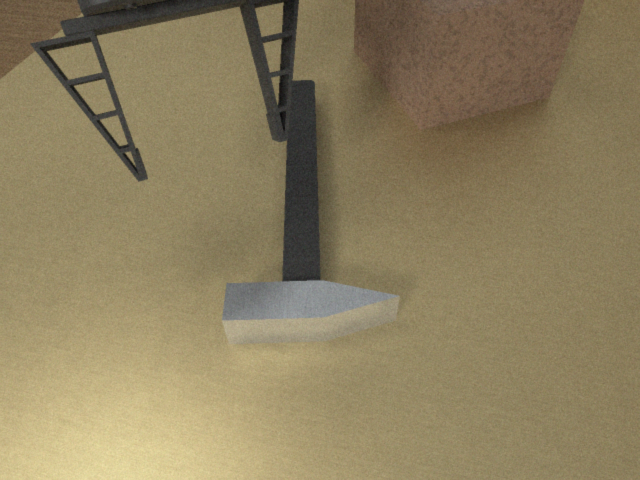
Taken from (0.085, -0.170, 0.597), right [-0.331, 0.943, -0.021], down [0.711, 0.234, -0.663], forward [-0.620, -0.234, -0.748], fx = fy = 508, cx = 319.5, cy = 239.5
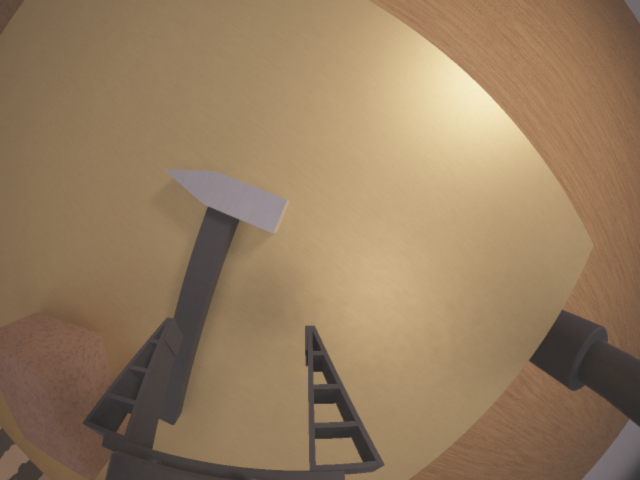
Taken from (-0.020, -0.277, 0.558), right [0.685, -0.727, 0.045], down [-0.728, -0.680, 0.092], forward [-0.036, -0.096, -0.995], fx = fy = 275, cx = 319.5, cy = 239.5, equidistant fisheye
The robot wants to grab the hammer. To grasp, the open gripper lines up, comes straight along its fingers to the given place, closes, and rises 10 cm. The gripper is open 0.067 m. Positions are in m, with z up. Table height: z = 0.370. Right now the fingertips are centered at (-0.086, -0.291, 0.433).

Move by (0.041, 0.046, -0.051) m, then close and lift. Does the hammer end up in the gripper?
Yes
